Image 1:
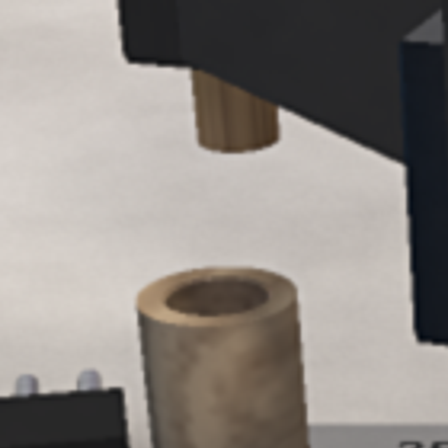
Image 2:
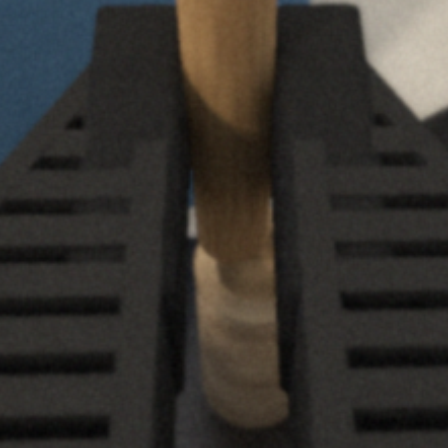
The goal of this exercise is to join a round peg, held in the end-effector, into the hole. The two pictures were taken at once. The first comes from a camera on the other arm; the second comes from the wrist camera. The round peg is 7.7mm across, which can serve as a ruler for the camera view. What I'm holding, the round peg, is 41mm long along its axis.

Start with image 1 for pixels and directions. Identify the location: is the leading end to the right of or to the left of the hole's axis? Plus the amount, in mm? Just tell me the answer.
3.4 mm right

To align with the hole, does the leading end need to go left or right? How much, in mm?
3.4 mm left

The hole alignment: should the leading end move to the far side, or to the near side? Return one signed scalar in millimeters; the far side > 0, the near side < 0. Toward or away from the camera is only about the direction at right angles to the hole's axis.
5.2
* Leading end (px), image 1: (239, 139)
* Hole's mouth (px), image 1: (216, 295)
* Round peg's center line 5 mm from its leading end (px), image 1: (234, 87)
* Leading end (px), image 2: (232, 230)
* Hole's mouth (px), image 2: (258, 262)
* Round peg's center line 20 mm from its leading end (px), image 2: (229, 116)
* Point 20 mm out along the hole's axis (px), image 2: (262, 172)
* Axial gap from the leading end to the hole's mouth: 17.3 mm
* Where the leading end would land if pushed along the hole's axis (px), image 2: (233, 304)
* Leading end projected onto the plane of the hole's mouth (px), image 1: (254, 313)
